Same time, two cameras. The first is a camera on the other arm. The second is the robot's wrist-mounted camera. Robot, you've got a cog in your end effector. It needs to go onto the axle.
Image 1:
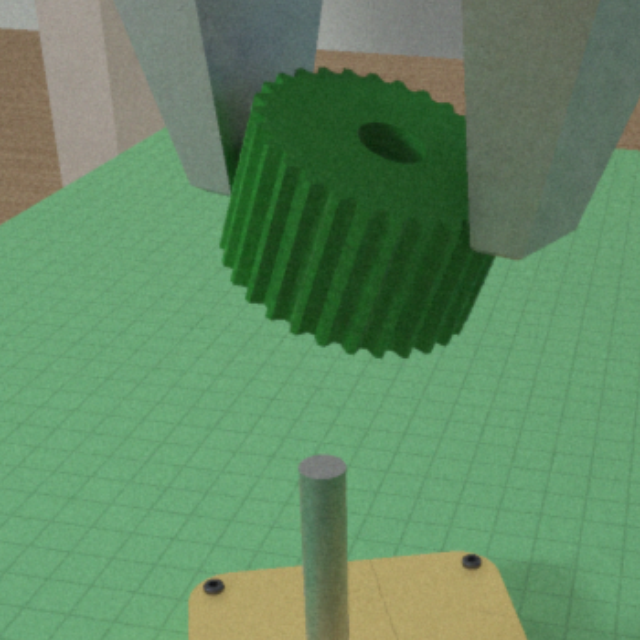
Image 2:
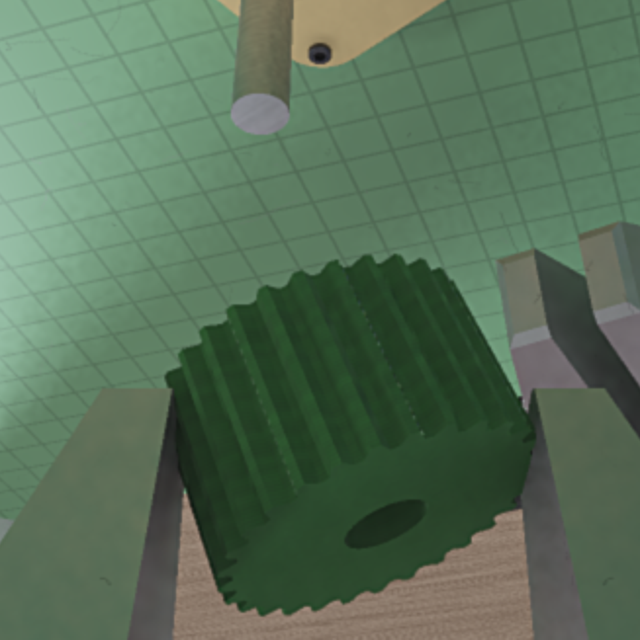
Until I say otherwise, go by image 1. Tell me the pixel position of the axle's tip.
(322, 466)
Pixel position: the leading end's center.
(348, 271)
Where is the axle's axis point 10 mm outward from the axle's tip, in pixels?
(320, 411)
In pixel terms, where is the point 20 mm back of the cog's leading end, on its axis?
(391, 145)
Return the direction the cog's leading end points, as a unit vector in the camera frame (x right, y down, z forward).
[-0.32, 0.67, 0.66]
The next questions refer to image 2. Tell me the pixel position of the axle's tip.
(260, 114)
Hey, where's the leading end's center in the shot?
(314, 358)
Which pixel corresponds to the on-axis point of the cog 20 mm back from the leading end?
(384, 520)
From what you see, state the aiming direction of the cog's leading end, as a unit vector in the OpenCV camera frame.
[-0.37, -0.69, 0.63]
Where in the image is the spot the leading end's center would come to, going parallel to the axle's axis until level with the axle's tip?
(317, 130)
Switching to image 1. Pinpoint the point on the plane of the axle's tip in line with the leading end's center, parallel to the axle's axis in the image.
(351, 488)
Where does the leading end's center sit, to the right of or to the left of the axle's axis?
Right
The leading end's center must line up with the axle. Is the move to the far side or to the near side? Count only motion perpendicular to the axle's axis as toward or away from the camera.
Far side
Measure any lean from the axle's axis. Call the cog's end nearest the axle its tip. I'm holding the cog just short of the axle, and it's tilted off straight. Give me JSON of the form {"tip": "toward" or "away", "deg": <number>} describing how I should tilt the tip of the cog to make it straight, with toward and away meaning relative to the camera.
{"tip": "toward", "deg": 15}
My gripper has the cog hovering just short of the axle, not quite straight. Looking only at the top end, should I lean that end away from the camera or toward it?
Away from the camera.
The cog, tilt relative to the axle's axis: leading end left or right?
Left
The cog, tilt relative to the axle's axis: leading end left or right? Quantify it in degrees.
Left, 16 degrees
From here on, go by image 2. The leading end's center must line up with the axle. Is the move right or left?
Left
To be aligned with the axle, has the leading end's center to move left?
Yes
